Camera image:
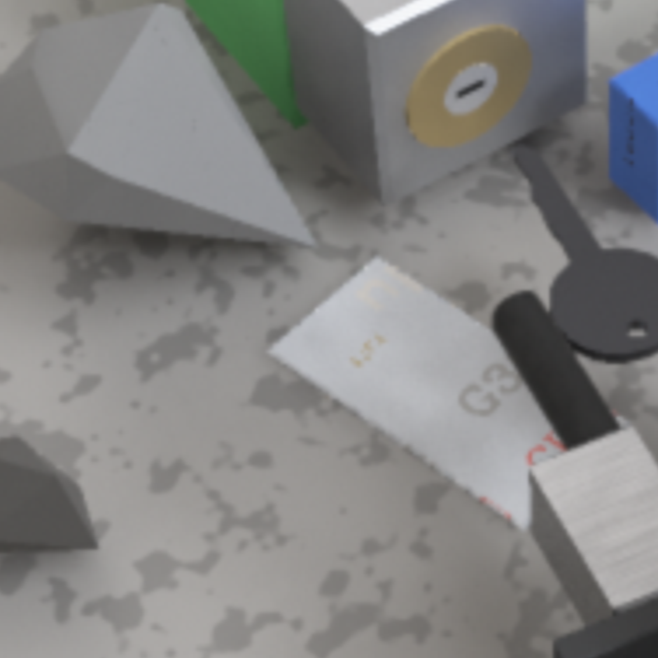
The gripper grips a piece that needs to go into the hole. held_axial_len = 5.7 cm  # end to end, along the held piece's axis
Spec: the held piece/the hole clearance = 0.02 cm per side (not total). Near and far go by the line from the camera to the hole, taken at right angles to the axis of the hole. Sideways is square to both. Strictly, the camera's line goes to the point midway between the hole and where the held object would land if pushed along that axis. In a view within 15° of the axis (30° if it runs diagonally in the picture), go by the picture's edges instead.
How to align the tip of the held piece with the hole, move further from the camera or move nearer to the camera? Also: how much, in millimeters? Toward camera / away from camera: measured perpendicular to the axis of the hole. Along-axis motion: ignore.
further, 6.7 mm
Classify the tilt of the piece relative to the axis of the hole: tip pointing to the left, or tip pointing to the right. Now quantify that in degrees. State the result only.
right, 7°
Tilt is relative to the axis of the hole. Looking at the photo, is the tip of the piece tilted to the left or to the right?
To the right.
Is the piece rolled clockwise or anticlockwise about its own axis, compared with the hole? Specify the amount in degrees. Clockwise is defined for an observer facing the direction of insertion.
Can't tell exactly from this view: probably between 18° clockwise and 25° anticlockwise. I'd look again from closer, or from another side.
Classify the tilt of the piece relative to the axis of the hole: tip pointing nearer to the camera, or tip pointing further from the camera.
further
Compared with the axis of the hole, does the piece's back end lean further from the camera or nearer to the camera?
nearer
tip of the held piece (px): (516, 149)
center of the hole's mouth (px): (470, 88)
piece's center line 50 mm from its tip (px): (633, 327)
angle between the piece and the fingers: 0°
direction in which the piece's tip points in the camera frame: [-0.44, -0.66, 0.61]
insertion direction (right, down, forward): [-0.56, -0.61, 0.55]
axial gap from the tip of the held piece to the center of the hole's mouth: 23.1 mm
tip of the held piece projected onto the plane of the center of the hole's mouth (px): (451, 79)
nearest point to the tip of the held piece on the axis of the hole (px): (535, 158)
